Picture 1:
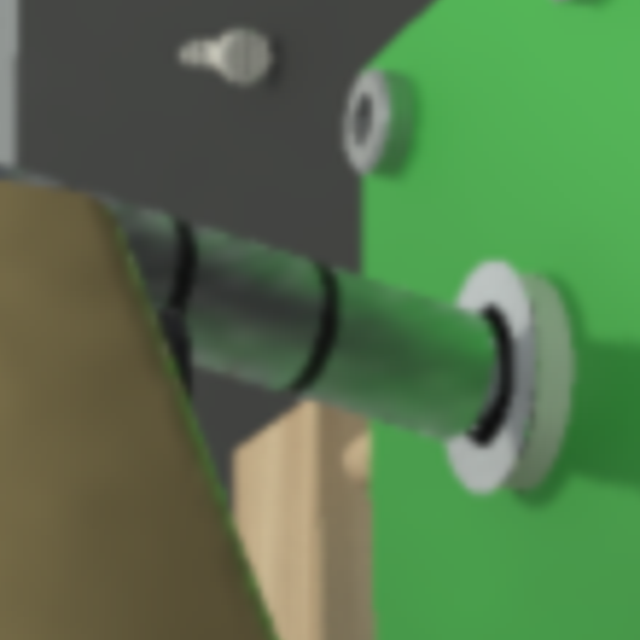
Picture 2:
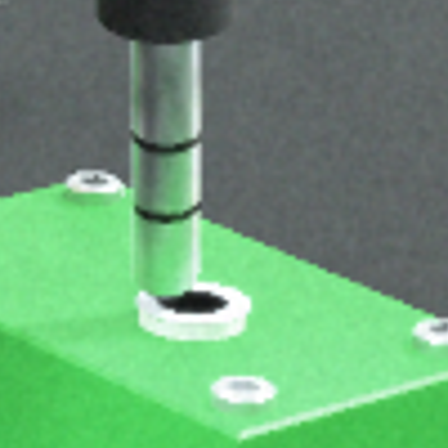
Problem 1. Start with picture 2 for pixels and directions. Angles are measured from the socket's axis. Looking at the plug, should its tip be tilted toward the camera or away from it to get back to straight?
toward

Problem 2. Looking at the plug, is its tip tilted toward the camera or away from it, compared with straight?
away

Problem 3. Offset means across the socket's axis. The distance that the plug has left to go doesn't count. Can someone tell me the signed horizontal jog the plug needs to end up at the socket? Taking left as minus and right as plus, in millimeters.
+2.8 mm

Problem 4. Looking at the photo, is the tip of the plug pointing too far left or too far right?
It's pointing too far right.

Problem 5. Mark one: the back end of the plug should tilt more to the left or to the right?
right

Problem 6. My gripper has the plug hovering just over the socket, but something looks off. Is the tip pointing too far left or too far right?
Too far right.

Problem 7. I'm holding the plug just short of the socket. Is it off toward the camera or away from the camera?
It's off toward the camera.

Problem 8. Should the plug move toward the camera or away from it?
away

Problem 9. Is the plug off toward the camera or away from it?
toward
